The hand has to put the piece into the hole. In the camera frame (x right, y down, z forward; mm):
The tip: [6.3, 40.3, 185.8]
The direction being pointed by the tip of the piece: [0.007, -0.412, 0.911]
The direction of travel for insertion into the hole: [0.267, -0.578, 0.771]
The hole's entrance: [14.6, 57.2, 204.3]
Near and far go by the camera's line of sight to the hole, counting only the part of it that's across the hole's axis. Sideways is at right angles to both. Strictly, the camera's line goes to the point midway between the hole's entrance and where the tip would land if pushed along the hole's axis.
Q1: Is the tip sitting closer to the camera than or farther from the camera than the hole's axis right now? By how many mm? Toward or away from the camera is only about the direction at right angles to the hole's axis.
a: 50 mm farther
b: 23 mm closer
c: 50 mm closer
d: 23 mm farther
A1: b
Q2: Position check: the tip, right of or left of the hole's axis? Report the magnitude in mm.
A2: 10 mm left
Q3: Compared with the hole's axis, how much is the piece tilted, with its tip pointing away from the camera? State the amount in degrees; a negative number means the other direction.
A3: 15
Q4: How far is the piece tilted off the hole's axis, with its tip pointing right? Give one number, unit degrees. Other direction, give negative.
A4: -13
